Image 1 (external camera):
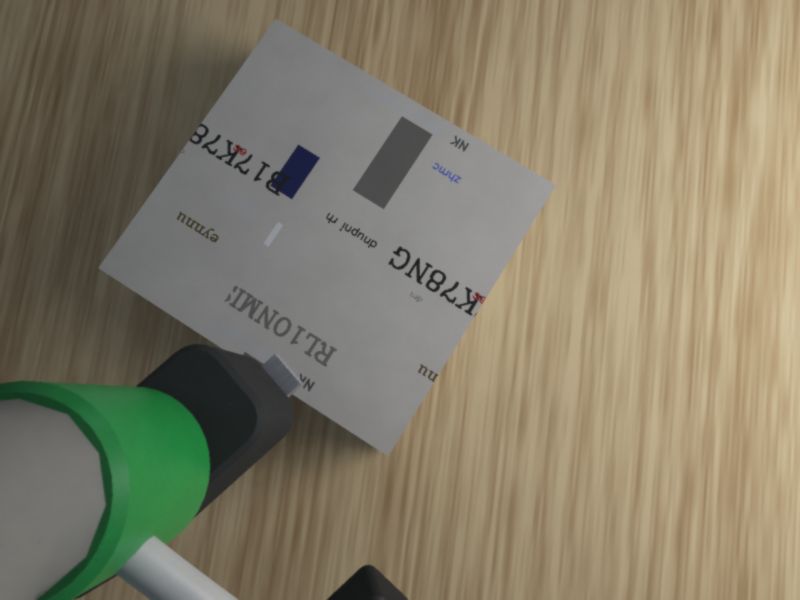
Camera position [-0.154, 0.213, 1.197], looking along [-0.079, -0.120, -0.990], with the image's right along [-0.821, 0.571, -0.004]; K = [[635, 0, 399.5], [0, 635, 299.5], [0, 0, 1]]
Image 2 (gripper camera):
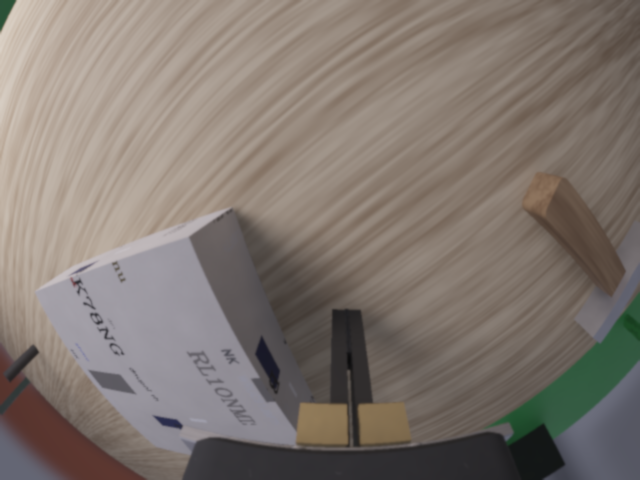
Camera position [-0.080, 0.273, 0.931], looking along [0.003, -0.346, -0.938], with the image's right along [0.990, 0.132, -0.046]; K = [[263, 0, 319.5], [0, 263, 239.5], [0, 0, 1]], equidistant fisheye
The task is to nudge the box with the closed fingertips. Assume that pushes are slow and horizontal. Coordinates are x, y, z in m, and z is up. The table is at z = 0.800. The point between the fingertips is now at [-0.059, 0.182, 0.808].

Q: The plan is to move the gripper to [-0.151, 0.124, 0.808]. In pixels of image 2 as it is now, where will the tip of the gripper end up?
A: [205, 357]

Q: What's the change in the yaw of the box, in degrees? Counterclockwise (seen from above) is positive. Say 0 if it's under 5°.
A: 0

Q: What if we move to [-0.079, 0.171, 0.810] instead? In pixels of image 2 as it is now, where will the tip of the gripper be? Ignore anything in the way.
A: [307, 329]
